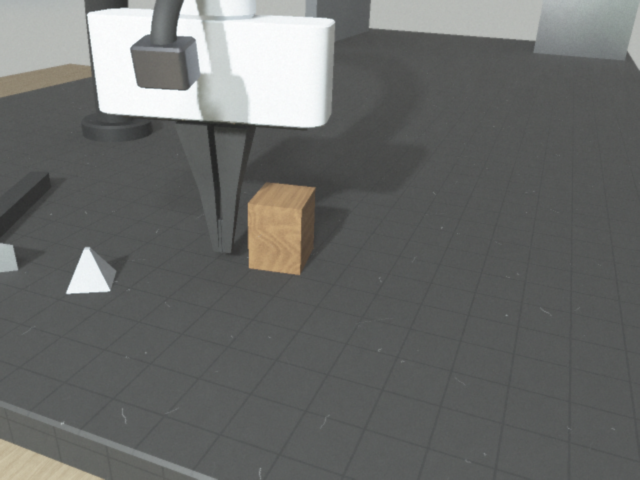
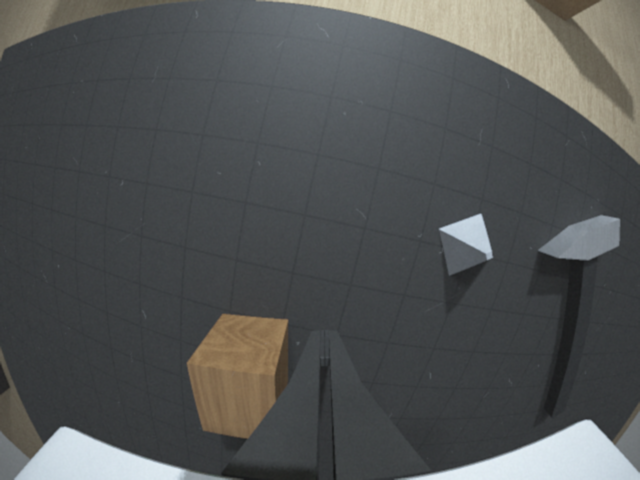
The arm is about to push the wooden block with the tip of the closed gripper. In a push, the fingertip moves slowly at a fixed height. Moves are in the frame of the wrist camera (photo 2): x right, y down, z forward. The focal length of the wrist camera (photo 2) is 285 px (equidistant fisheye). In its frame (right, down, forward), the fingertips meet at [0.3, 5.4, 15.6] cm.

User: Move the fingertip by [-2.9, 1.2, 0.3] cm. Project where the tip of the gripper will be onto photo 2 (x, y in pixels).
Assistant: [274, 351]

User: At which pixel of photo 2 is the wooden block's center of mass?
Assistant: [246, 374]

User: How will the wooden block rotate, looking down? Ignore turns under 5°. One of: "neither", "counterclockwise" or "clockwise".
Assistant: neither

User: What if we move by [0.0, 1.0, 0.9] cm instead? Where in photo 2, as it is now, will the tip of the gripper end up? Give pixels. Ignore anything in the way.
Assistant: [324, 344]

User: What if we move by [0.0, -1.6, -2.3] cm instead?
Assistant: [325, 319]

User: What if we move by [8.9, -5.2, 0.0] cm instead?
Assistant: [470, 243]
